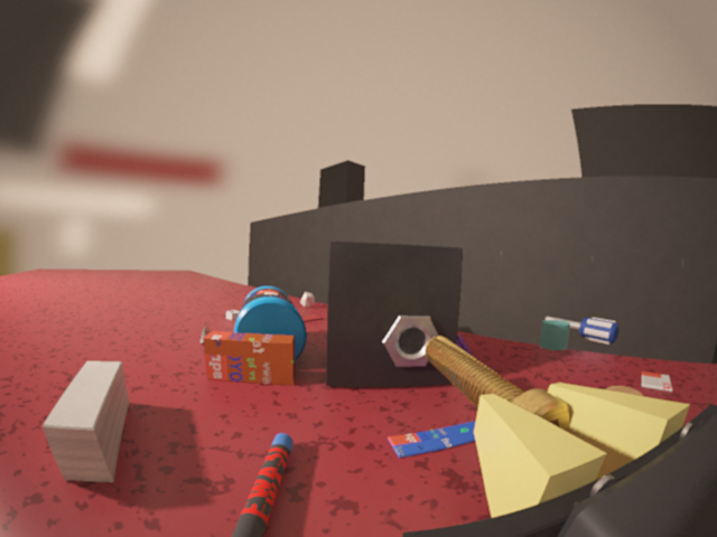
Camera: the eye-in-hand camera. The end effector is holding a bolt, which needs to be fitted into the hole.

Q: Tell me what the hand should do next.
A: Swing the bolt's back end 4.4 degrees left and 2.3 degrees up in the image, pivoting on its tip. Move the bolt 11.6 mm left and 1.7 mm up in the image. Then push it straight in.
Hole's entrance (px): [413, 342]
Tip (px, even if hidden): [436, 348]
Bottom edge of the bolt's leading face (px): [436, 360]
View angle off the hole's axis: 21.4 degrees
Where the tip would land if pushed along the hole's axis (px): [431, 343]
